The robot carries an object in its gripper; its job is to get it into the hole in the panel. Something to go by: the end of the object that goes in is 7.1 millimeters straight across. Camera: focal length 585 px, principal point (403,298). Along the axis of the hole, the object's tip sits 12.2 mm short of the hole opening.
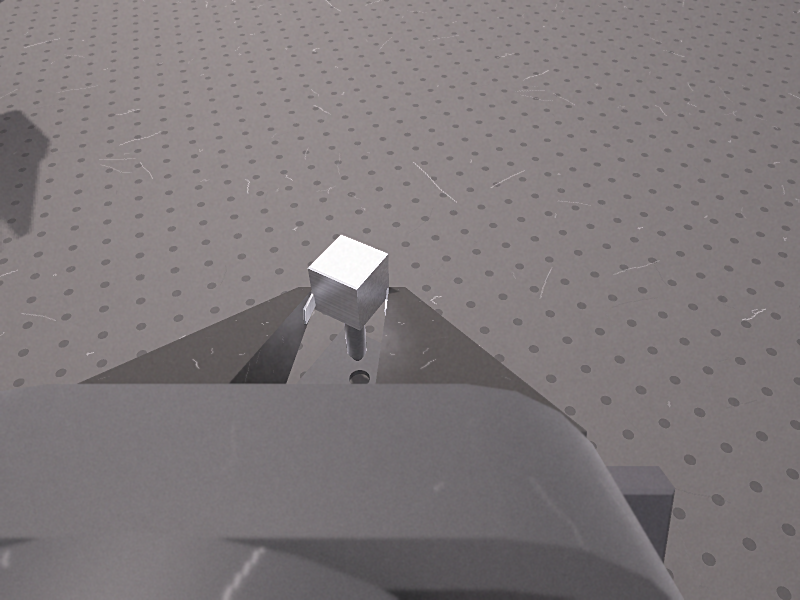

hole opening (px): (359,378)
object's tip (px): (357,357)
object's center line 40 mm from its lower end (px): (350,280)
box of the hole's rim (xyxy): [349, 370, 369, 387]
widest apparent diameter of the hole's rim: 21 px
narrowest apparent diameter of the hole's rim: 17 px
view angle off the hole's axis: 35.0°
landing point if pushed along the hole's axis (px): (359,376)
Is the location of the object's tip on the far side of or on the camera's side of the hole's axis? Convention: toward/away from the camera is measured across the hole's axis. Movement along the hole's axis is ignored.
far side
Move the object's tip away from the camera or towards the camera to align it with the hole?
towards
